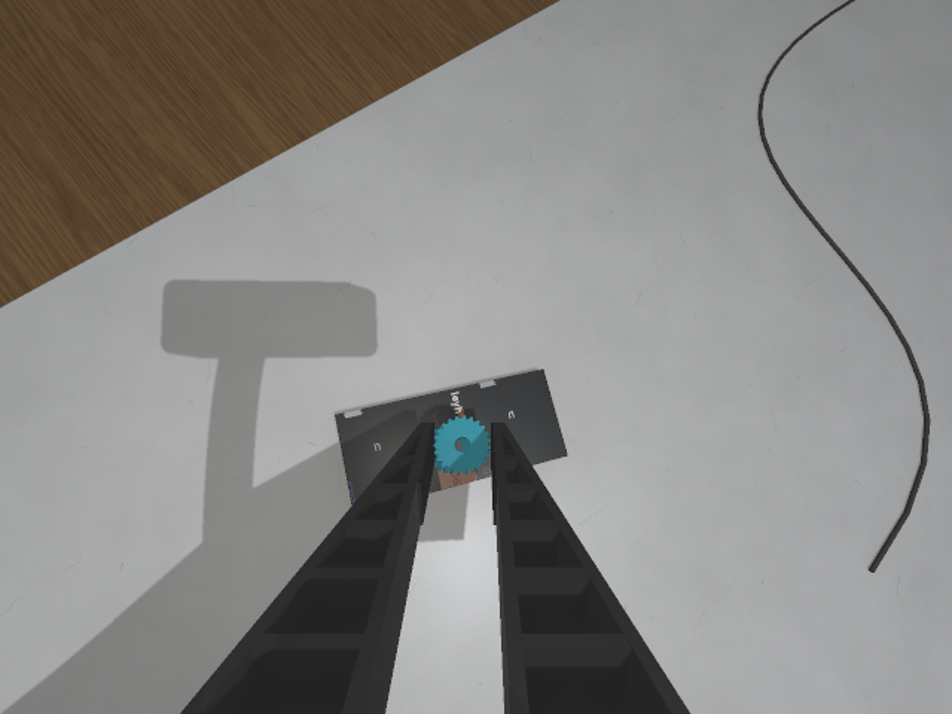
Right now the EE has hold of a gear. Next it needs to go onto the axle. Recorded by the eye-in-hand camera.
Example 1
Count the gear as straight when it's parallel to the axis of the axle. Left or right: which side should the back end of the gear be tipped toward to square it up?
Right
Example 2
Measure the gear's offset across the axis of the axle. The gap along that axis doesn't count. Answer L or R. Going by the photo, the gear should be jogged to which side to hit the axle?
L
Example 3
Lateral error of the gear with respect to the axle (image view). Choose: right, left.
Right
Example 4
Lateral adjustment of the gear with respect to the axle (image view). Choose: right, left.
Left
